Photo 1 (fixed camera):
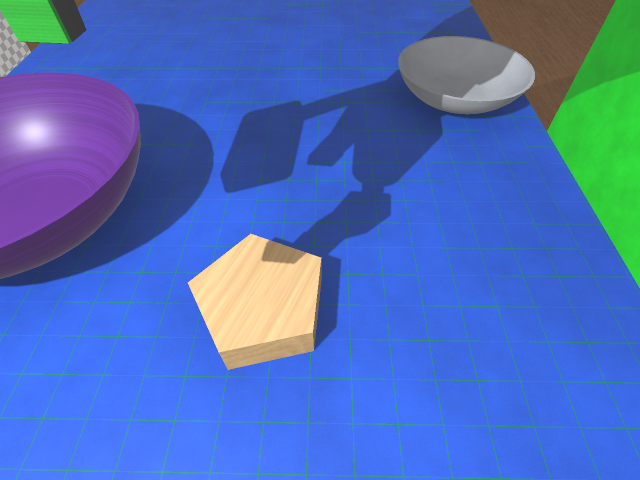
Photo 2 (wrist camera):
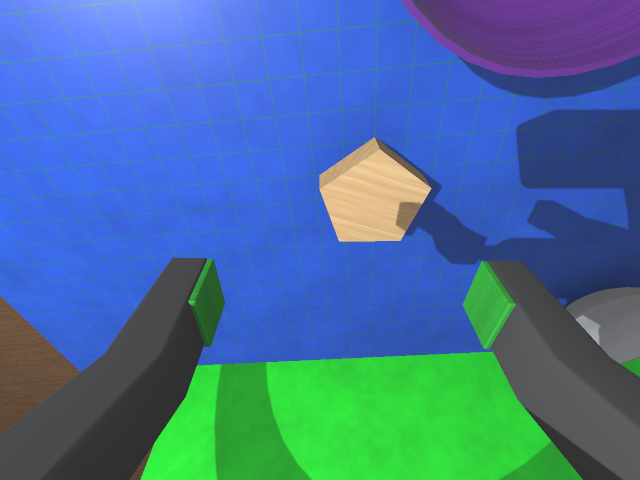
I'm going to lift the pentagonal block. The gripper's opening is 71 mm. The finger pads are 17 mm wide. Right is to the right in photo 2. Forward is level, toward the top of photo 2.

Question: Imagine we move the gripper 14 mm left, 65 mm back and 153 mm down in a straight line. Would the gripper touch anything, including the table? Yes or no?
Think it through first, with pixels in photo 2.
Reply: Path of the gripper's tip: (345, 282) to (312, 205)
Height above the table: 159 mm to 6 mm
After 147 mm, a finger hits the pentagonal block at (363, 199).
Answer: Yes
